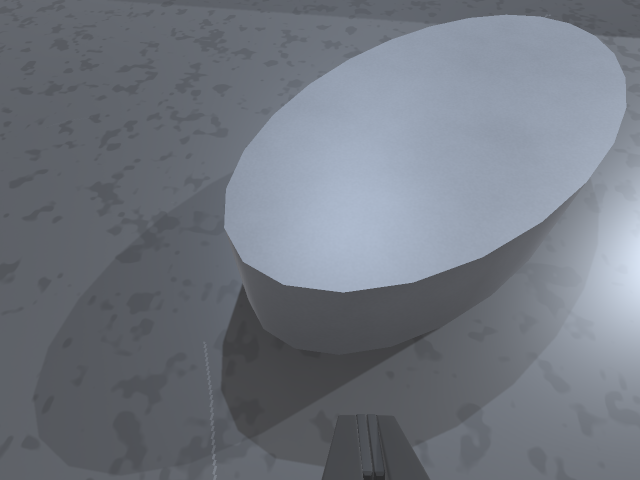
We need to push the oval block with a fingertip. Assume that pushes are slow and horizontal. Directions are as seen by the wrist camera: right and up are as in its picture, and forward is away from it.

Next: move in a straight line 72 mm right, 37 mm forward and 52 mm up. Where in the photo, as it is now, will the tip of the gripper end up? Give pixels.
(584, 201)

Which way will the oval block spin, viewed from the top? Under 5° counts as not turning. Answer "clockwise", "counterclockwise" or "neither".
neither

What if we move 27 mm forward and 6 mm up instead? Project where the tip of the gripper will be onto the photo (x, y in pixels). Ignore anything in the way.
(354, 357)

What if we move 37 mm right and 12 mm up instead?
(535, 368)
